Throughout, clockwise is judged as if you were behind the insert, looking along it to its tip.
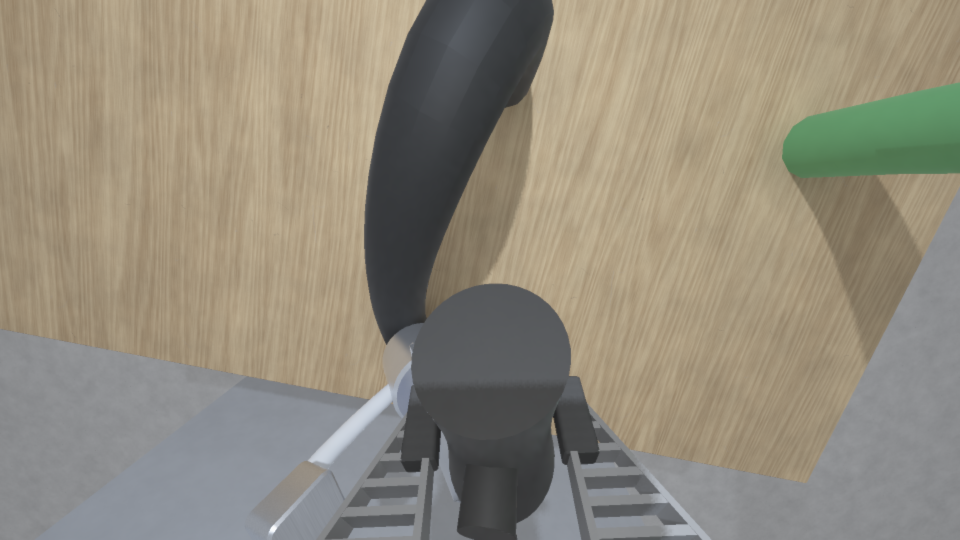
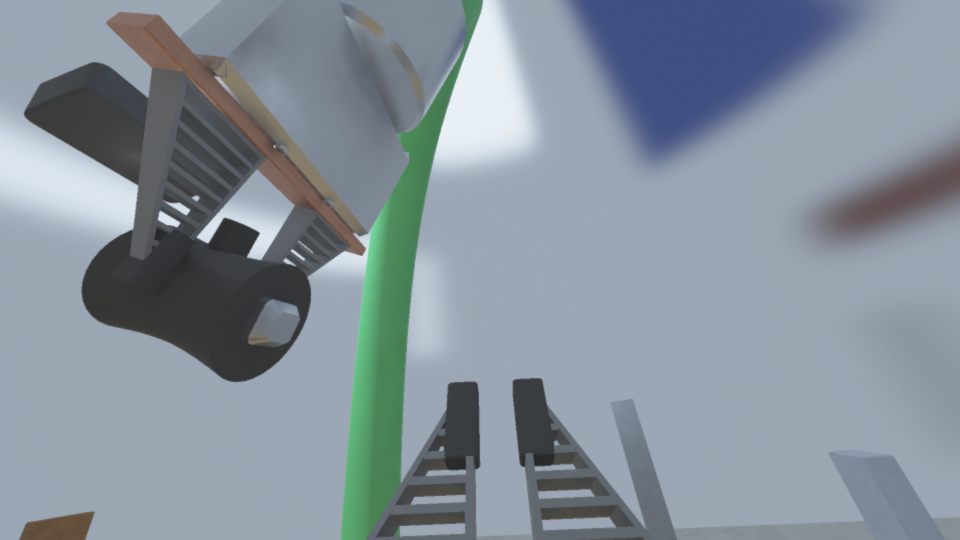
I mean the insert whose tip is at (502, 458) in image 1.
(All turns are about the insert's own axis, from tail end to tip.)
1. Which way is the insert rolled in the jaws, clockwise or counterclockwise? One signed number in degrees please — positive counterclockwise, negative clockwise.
-7.7
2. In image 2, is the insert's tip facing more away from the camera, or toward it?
Toward
